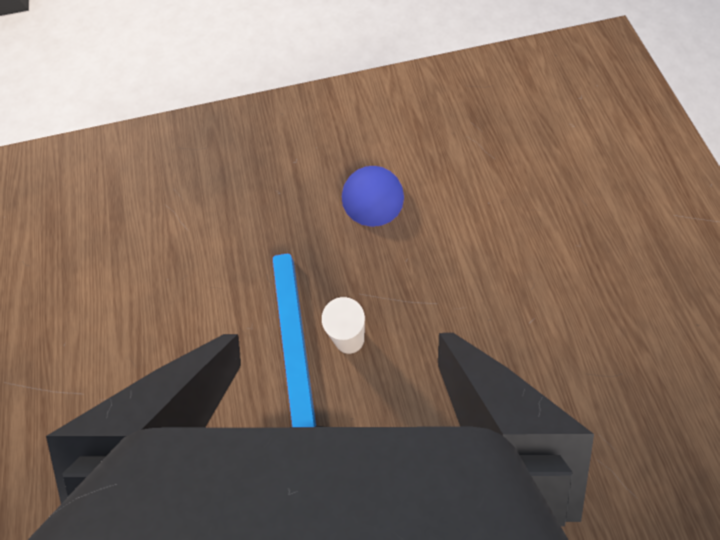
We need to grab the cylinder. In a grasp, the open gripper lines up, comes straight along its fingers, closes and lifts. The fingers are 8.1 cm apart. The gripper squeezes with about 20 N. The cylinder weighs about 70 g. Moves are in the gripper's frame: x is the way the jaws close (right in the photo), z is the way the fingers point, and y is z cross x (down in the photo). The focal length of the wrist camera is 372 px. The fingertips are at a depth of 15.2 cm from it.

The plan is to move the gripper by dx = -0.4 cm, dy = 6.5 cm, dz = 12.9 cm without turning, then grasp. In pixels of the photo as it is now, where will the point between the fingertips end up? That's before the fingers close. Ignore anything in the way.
[345, 355]

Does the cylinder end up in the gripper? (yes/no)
no

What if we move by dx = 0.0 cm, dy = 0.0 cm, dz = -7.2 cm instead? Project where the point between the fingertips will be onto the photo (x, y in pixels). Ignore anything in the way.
[318, 490]

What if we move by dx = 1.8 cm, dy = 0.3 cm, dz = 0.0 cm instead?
[383, 355]

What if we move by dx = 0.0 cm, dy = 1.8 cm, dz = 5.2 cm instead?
[345, 339]

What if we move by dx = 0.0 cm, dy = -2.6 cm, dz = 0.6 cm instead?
[338, 284]
